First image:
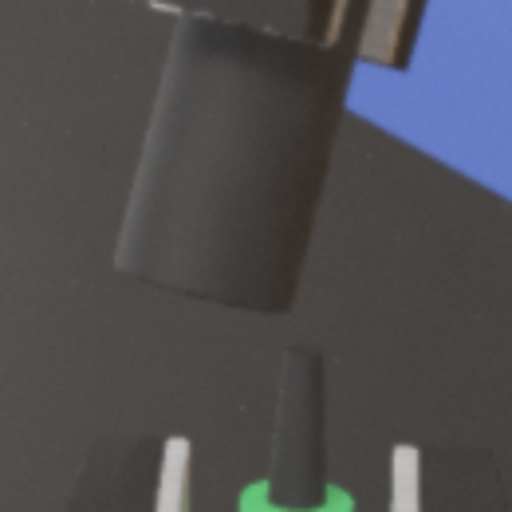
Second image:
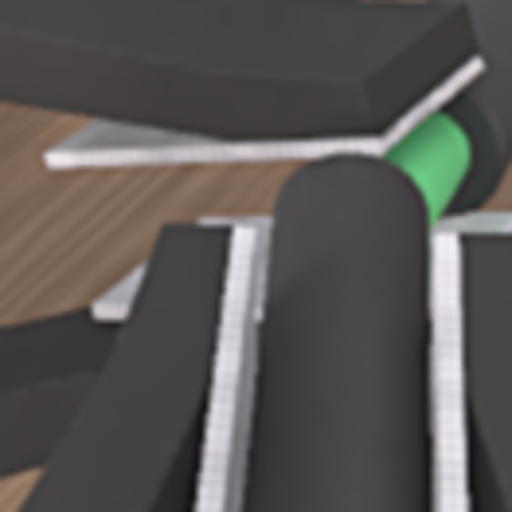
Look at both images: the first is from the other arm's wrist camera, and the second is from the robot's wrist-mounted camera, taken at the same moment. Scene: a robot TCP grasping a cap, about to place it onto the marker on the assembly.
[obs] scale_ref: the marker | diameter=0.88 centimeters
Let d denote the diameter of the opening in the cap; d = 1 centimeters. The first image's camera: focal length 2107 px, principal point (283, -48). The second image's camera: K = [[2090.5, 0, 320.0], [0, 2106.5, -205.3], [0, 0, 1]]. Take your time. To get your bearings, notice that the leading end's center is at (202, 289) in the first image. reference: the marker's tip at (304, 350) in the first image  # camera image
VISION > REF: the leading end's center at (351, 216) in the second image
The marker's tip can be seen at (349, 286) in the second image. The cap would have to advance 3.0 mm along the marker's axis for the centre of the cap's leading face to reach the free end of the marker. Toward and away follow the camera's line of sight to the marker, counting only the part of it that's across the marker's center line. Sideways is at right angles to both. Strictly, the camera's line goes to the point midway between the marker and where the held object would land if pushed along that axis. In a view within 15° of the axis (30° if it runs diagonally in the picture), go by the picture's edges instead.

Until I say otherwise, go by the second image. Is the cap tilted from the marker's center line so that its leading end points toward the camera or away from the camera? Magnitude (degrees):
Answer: toward, 1°
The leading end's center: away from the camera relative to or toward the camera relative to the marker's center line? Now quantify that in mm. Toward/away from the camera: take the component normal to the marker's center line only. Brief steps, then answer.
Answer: The second image: leading end at (351, 216), marker at (349, 286)
The first image: leading end at (202, 289), marker at (304, 350)
Let g be the gap along the axis, d the offset away from the second image's camera, and s the offset to the right in the second image
s ≈ -2.8 mm
In the second image it looks -5.0 mm out along the axis: 0.54 g + 0.84 d + 0.01 s = -5.0
In the first image it looks 3.8 mm out along the axis: 0.95 g - 0.21 d + 0.22 s = 3.8
Solving: g = 2.9 mm, d = -7.8 mm
Answer: toward, 7.8 mm
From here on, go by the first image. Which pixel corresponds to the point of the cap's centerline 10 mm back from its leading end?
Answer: (237, 154)
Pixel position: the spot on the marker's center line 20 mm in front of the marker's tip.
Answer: (320, 70)
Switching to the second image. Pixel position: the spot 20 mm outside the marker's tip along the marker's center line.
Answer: (280, 411)
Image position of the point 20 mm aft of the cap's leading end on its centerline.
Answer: (343, 374)
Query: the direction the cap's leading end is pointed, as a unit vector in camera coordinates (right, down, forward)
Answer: [0.04, -0.41, 0.91]
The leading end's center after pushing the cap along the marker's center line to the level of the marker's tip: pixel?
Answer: (360, 200)
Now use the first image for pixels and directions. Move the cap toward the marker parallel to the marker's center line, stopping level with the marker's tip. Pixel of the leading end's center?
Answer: (200, 329)
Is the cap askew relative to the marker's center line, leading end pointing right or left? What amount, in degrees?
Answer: left, 12°
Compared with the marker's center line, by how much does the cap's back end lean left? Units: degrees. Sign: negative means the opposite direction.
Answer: -12
